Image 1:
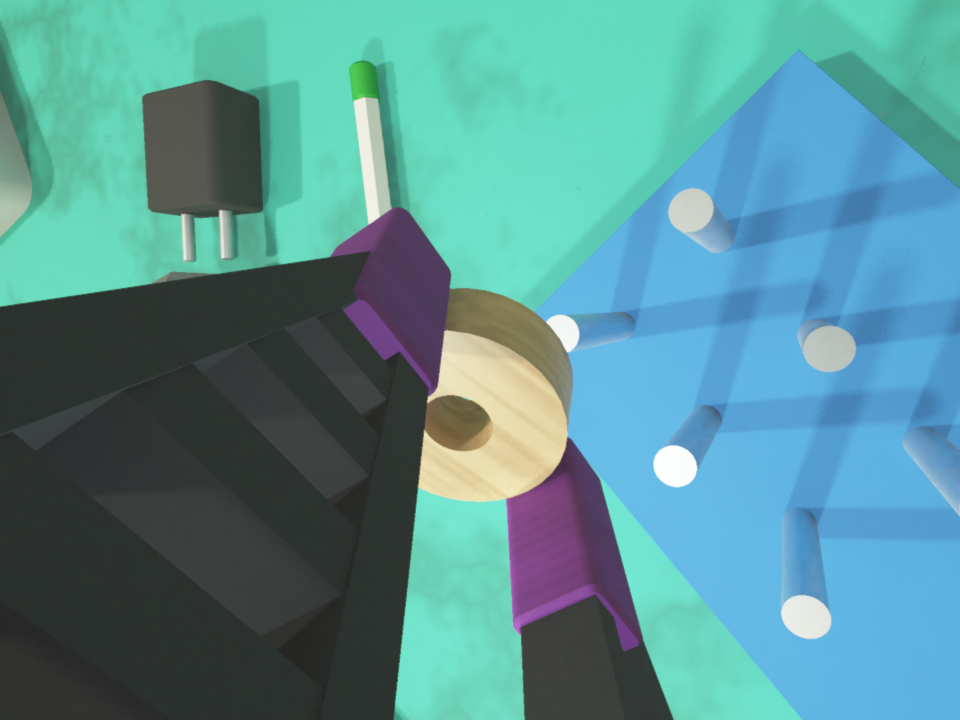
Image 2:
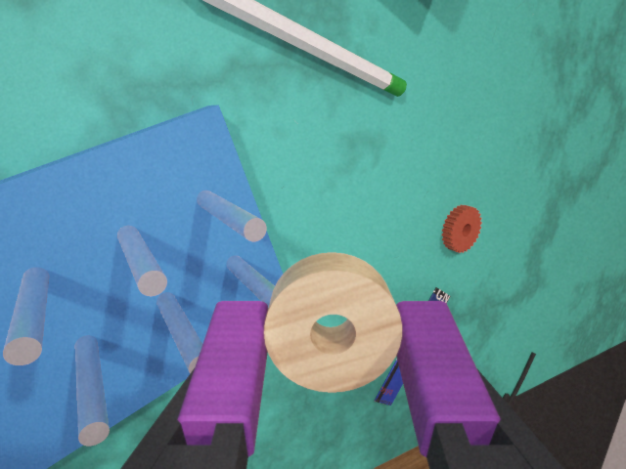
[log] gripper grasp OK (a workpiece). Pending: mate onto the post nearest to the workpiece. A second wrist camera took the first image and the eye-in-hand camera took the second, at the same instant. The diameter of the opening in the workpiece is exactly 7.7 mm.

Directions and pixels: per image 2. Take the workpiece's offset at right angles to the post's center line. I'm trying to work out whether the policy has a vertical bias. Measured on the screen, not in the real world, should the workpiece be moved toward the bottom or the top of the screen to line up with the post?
Top
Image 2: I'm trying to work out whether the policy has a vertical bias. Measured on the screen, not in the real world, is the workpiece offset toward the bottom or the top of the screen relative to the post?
Bottom
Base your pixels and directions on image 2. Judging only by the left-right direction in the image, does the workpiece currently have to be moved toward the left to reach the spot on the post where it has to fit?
No
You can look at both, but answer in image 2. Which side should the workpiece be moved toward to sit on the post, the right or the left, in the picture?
right
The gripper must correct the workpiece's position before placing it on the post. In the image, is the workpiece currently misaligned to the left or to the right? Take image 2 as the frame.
To the left
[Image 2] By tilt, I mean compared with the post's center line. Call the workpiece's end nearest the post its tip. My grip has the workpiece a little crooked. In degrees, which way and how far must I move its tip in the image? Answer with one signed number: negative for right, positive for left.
31.8°
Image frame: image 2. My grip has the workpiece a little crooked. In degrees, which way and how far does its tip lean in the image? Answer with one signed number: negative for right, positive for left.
-31.8°
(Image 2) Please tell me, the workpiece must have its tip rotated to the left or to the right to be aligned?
To the left.
